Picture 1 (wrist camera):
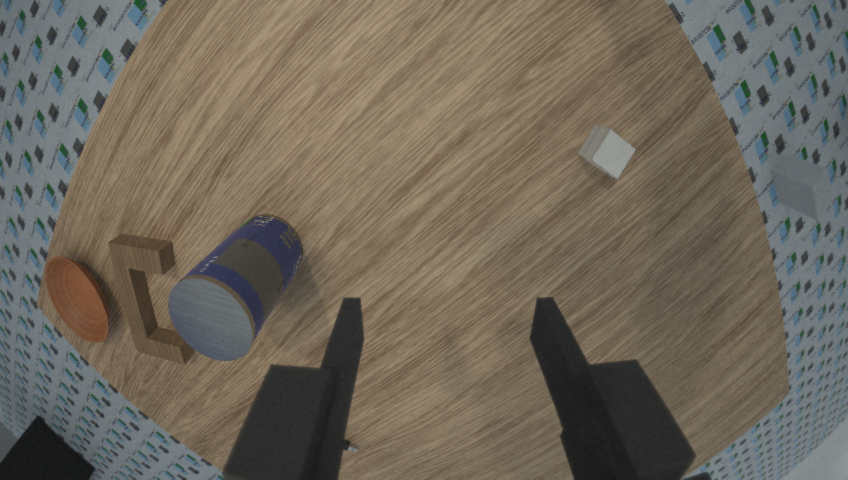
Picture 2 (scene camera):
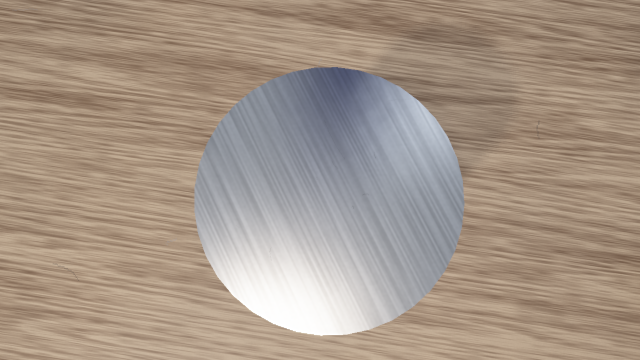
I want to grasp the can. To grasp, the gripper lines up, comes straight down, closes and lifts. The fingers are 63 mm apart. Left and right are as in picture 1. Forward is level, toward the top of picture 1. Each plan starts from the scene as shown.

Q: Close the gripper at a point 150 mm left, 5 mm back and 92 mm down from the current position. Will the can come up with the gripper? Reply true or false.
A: false

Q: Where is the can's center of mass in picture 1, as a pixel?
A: (243, 279)

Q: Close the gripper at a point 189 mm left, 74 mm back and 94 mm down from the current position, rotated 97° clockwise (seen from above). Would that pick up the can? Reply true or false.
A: false

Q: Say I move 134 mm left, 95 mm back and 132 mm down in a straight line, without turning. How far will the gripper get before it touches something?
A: About 127 mm

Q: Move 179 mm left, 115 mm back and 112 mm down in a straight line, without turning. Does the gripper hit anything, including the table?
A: Yes
